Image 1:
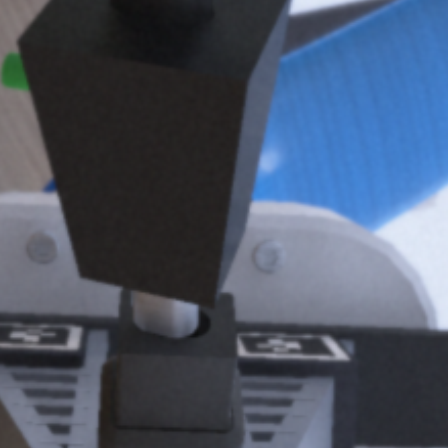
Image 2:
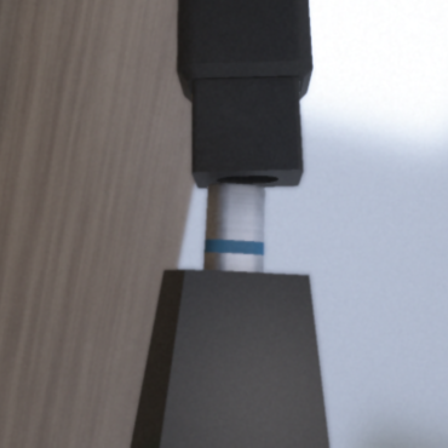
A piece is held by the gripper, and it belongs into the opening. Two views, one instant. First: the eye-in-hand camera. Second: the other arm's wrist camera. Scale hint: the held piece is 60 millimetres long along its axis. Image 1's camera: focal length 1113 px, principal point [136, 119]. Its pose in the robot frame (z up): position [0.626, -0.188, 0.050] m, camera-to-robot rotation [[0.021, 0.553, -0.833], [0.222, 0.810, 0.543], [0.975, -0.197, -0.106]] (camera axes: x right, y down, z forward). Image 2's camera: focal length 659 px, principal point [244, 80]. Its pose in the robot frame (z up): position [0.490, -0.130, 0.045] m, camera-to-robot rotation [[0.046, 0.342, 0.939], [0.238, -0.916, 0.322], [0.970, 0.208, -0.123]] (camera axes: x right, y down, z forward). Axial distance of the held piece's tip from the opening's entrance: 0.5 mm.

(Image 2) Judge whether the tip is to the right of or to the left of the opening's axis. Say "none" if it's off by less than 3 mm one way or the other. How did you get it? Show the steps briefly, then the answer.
Tip at [236, 186], opening at [247, 179]
Gap along the axis ≈ 0.5 mm
Pushed straight in, it lands at [236, 181]
Its miss has a component of 11.2 px to the left
Scale that way ≈ 10.21 px/mm
Offset = 11.2 / 10.21 = 1.1 mm
Answer: none
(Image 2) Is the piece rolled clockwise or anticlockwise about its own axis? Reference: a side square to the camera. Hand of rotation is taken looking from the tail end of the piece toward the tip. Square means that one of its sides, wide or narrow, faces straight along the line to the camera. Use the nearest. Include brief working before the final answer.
Across its tip, its midline runs from [208, 184] to [264, 188]
Square to the camera, that would run from [207, 185] to [266, 187]
So it's rolled about 17° clockwise
Answer: Clockwise
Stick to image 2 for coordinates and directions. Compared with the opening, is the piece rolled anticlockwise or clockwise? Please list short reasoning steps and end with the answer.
Across its tip, its midline runs from [208, 184] to [264, 188]
Matched to the opening, that would run from [207, 185] to [266, 187]
So it's rolled about 18° clockwise
Answer: Clockwise
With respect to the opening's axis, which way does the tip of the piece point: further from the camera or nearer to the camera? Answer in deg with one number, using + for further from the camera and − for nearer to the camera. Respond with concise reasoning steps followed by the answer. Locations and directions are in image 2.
If it were straight, the piece would be seen about 79° from end-on
It's seen about 82° from end-on
Its tail end leans 82 - 79 = 3° further from the camera, so its tip points nearer to the camera
Answer: -3
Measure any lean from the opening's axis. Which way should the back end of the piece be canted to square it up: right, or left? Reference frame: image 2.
It should be canted right.
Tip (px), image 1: [165, 320]
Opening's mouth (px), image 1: [177, 321]
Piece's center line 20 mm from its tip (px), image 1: [163, 140]
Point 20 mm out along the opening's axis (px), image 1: [192, 136]
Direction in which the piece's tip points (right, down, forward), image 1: [0.02, 0.81, 0.59]
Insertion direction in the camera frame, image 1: [-0.04, 0.83, 0.55]
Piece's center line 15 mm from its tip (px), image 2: [229, 351]
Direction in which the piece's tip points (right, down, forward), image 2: [0.04, -0.95, 0.30]
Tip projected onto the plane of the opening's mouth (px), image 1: [165, 325]
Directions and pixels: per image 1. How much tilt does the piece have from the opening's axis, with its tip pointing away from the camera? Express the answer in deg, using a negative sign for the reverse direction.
3
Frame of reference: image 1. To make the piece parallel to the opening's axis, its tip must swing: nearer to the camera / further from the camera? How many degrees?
3° nearer
